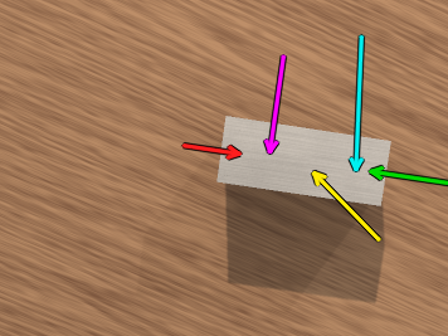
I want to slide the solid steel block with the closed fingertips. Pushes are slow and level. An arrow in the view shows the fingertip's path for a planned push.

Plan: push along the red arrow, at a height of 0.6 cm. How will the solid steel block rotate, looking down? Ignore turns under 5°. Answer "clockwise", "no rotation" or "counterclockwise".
no rotation

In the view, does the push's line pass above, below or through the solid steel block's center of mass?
Through it

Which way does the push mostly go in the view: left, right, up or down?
right
